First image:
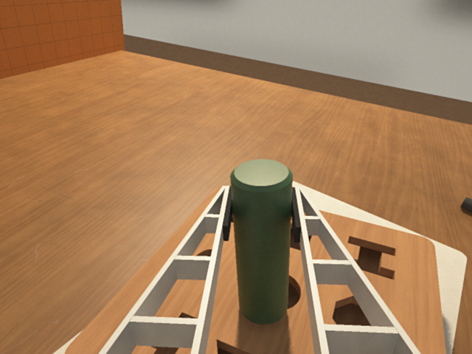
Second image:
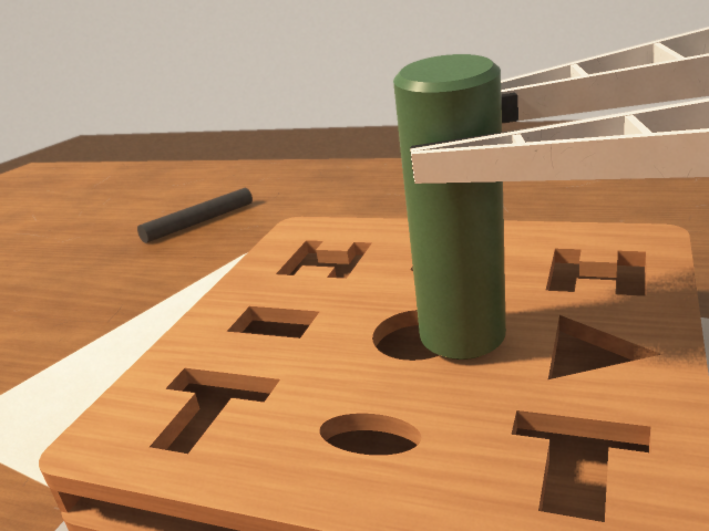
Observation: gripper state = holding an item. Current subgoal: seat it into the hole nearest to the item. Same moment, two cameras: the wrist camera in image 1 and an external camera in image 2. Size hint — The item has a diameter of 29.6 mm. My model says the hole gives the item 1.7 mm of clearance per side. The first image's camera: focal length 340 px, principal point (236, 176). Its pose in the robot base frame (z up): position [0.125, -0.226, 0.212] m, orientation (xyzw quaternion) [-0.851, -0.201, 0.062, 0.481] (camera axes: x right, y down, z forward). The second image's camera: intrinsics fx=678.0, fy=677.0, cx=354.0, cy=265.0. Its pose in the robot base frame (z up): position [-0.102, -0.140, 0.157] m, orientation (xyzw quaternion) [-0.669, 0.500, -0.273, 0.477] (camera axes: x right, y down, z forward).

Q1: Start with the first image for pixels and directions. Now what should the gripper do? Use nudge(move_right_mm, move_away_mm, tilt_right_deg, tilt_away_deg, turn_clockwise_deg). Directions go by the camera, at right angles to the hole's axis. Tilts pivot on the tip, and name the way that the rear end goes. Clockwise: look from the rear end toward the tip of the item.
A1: nudge(6.6, 16.2, 4, 1, 0)

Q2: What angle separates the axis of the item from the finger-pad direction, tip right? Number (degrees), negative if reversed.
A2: +1

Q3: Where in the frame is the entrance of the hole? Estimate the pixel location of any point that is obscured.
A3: (275, 289)

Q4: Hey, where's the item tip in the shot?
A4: (263, 305)

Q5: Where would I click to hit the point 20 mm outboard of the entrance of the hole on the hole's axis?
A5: (278, 266)

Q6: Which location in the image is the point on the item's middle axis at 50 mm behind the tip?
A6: (262, 242)

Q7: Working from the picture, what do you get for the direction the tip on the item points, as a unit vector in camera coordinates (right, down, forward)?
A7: [0.05, 0.86, 0.51]

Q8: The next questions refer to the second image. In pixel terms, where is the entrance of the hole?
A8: (417, 333)

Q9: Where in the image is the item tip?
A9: (462, 335)

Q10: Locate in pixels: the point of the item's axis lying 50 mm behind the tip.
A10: (454, 208)

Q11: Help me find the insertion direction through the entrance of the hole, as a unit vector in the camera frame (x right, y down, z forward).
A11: [0.14, 0.88, 0.45]

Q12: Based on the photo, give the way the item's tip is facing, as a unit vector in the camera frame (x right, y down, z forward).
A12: [0.13, 0.84, 0.52]

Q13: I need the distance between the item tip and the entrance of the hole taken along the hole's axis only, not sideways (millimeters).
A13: 2.5 mm

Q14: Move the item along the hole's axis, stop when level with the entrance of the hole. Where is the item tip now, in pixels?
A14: (463, 341)

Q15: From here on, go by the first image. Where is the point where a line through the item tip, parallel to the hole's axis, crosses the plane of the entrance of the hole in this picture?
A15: (263, 308)
